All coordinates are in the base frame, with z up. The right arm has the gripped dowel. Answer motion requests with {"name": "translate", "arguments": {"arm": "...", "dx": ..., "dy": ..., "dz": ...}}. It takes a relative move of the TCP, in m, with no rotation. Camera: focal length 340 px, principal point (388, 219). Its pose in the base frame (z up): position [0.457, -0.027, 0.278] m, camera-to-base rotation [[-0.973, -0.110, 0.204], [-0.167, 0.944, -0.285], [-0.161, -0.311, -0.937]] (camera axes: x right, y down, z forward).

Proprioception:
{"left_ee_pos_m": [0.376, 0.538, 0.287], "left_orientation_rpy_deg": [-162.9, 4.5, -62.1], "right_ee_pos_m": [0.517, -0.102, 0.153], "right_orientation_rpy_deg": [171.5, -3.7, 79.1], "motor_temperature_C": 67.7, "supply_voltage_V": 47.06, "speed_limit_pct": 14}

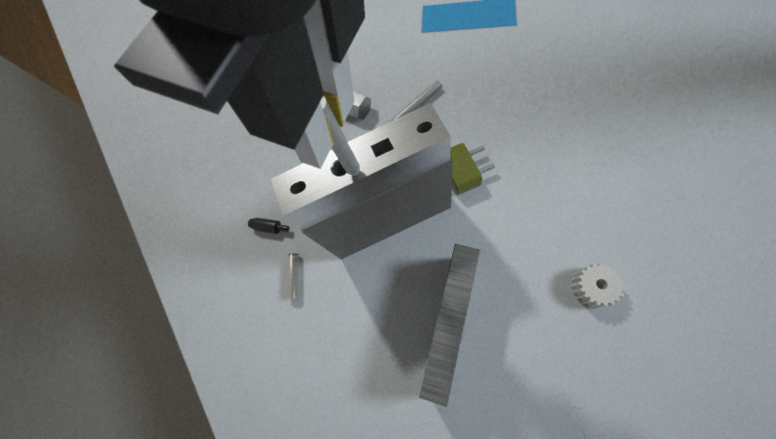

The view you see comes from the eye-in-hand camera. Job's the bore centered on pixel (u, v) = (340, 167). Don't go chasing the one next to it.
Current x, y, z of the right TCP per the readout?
[0.517, -0.102, 0.153]

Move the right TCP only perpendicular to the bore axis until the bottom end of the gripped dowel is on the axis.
{"name": "translate", "arguments": {"arm": "right", "dx": 0.009, "dy": -0.002, "dz": 0.000}}
